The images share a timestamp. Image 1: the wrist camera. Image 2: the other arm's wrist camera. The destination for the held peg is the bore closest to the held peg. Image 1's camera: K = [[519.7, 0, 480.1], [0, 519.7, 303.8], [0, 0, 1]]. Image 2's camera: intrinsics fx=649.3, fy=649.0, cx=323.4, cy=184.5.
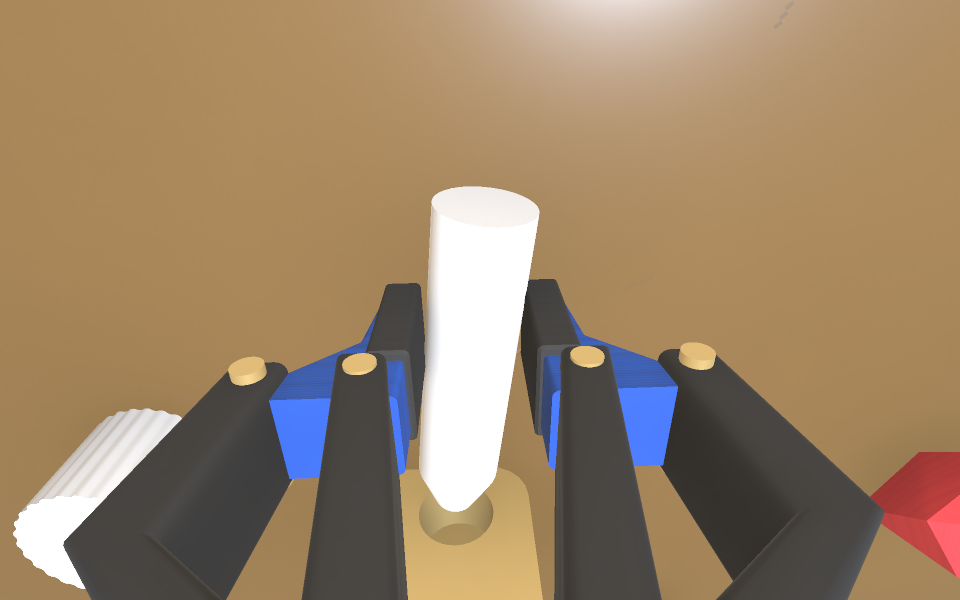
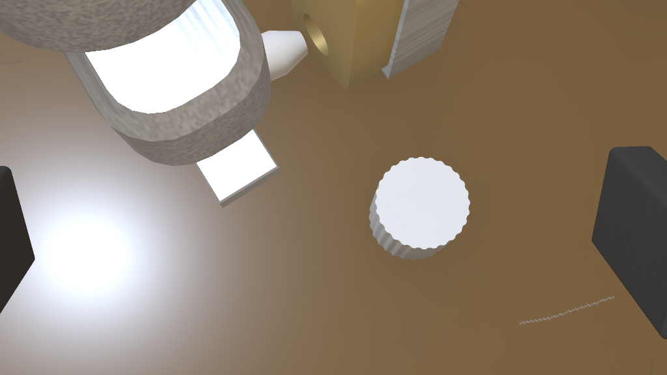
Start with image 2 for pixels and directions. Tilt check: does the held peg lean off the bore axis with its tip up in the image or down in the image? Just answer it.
down
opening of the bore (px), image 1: (456, 512)
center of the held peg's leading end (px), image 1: (454, 494)
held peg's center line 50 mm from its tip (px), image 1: (473, 322)
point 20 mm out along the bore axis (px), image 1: (452, 452)
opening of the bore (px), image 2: (315, 34)
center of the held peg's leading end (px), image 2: (302, 42)
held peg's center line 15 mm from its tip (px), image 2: (267, 57)
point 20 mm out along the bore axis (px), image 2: (272, 60)
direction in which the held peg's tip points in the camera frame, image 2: [0.90, -0.41, 0.18]
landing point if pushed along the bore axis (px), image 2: (316, 34)
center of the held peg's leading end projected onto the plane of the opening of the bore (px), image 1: (455, 512)
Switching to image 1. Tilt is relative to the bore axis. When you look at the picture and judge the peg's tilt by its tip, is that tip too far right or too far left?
The tip is too far left.
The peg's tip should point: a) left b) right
b
